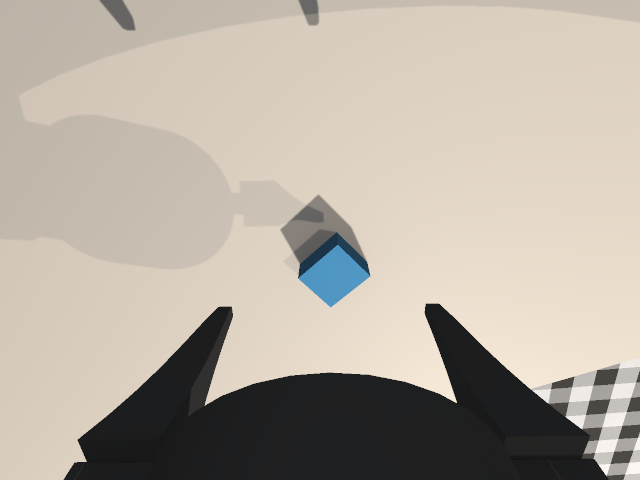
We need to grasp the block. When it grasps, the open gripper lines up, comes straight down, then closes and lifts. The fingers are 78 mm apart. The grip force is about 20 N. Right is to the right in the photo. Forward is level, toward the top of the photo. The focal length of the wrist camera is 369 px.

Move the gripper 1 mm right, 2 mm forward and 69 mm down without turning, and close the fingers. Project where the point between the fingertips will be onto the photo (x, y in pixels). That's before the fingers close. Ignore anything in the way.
(328, 236)

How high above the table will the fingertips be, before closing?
10 mm

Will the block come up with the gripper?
No.

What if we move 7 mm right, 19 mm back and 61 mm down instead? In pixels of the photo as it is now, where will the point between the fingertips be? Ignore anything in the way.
(339, 274)

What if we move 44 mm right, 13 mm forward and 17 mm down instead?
(429, 262)
